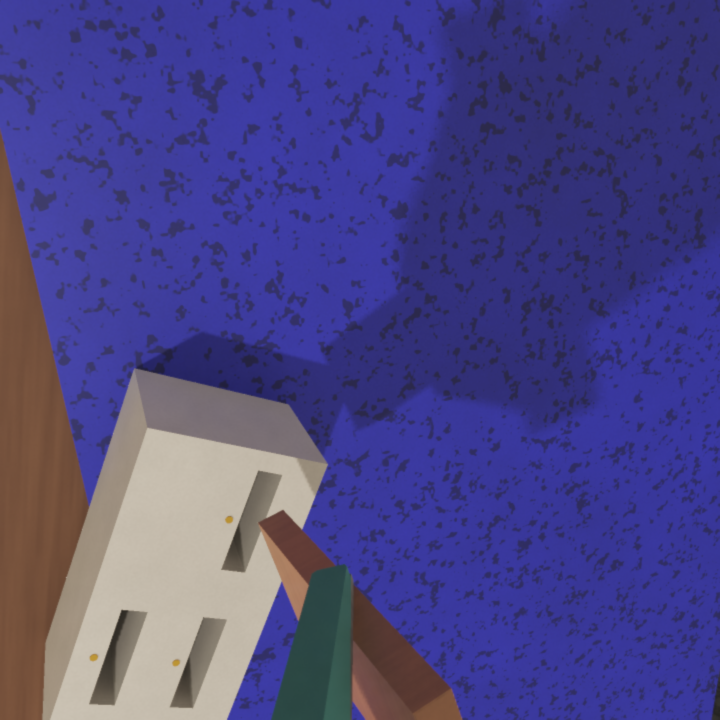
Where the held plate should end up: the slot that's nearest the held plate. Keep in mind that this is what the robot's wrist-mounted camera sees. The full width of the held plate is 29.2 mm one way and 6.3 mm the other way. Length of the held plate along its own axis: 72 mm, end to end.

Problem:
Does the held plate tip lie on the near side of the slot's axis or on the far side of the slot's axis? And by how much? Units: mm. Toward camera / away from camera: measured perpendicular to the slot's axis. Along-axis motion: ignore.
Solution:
2.4 mm to the near side
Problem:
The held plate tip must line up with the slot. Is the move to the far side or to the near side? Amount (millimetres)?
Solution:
2.4 mm to the far side
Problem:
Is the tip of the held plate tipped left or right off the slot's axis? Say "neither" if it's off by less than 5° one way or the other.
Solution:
left
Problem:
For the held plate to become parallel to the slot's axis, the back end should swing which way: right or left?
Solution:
left
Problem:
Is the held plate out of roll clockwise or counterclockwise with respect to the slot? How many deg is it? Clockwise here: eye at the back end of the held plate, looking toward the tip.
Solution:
38° counterclockwise
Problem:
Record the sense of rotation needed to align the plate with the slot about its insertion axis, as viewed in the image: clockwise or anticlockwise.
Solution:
clockwise
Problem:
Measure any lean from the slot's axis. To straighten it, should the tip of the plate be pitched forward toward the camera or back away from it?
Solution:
The tip should be pitched forward toward the camera.
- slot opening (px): (251, 522)
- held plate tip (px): (292, 569)
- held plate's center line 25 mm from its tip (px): (333, 621)
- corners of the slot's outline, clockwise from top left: (258, 470), (282, 474), (245, 572), (220, 569)
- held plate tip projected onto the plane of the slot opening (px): (264, 508)
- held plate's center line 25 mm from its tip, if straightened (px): (325, 644)
